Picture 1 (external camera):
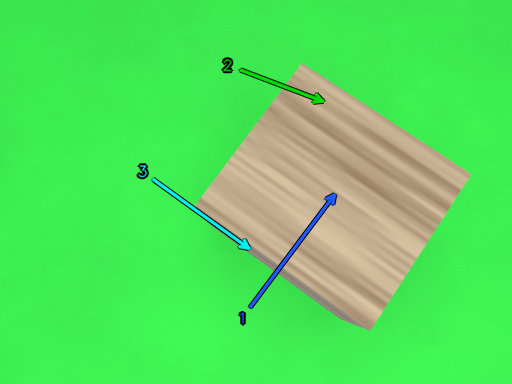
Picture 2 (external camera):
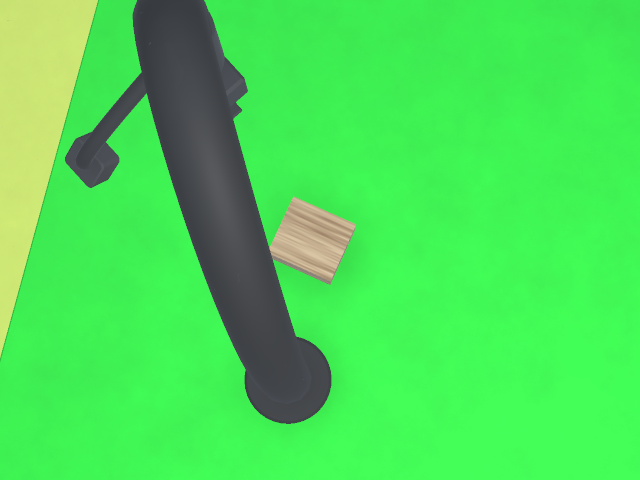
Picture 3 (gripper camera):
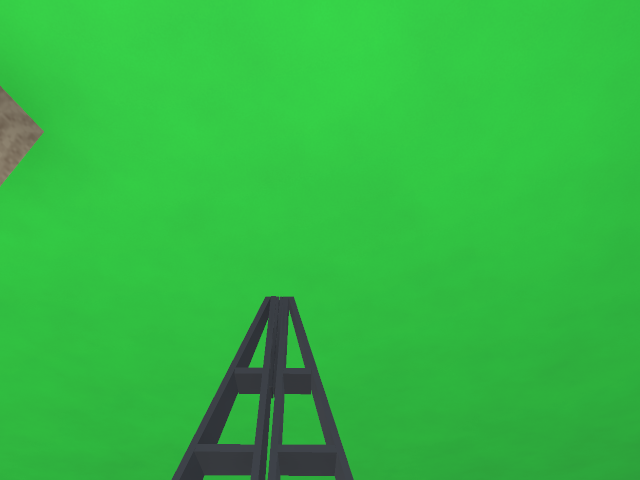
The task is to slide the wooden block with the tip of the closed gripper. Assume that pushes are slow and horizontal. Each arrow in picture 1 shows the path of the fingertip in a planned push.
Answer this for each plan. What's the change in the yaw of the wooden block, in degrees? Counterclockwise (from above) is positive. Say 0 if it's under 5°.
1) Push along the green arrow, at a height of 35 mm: -21
